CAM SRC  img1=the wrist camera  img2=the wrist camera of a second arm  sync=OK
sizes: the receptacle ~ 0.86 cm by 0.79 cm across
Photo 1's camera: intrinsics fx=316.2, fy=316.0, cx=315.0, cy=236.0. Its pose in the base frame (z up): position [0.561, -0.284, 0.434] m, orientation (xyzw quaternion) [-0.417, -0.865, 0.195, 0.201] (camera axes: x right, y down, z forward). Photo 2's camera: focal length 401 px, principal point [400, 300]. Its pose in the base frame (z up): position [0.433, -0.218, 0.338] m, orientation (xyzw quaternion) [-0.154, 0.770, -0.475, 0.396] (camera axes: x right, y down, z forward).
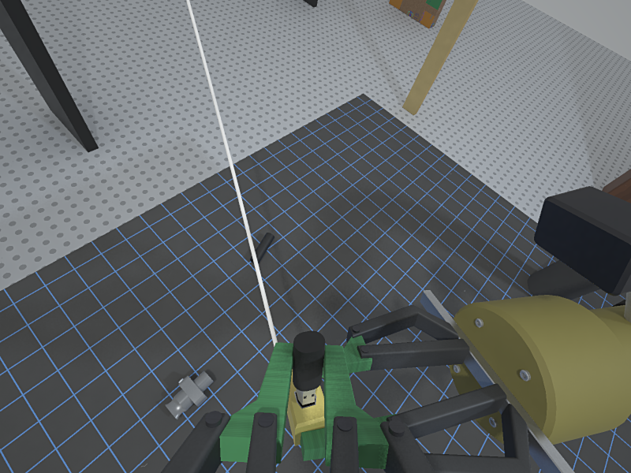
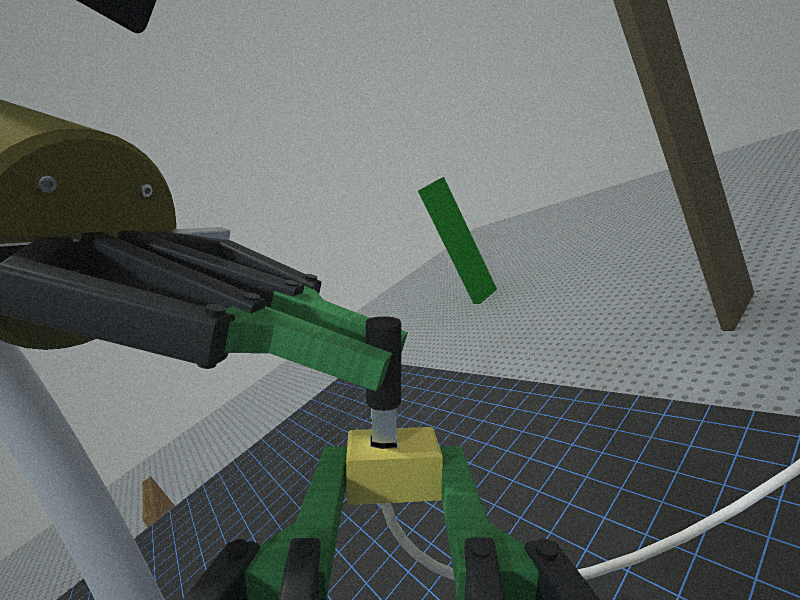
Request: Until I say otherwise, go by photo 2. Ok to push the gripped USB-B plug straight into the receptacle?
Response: Yes. It's lined up and straight, so slide it straight in.
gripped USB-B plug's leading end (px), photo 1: [306, 396]
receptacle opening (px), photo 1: [306, 397]
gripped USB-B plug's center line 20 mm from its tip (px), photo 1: [307, 368]
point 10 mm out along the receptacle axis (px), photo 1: [306, 384]
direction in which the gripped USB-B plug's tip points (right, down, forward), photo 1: [-0.05, 0.85, 0.53]
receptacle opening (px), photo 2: [383, 440]
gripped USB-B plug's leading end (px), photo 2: [383, 436]
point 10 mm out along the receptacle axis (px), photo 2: [383, 411]
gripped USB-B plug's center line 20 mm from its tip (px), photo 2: [383, 376]
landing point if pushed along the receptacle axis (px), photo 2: [383, 440]
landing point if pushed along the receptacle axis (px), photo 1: [306, 397]
